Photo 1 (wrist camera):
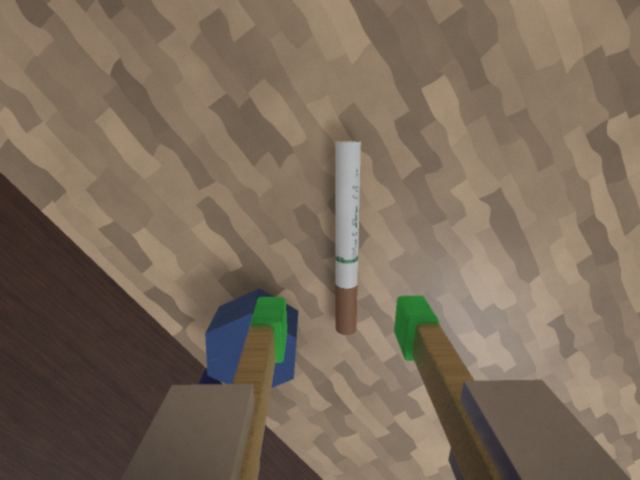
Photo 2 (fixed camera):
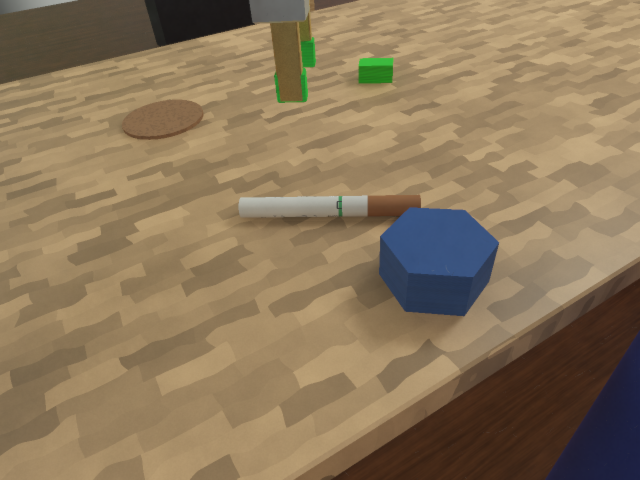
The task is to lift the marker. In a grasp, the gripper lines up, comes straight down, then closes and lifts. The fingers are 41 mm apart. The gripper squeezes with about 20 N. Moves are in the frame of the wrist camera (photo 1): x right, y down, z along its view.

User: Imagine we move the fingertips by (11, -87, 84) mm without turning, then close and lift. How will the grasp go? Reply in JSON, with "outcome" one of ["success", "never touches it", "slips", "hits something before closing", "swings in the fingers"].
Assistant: {"outcome": "success"}

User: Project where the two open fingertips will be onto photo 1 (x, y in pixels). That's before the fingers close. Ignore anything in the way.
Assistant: (317, 147) and (381, 147)

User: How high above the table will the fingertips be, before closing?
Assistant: 6 mm

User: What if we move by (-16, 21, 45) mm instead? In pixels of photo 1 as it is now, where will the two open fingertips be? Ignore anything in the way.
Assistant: (264, 335) and (343, 334)

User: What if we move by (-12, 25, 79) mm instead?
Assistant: (280, 324) and (345, 324)

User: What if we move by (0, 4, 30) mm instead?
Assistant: (293, 309) and (380, 308)
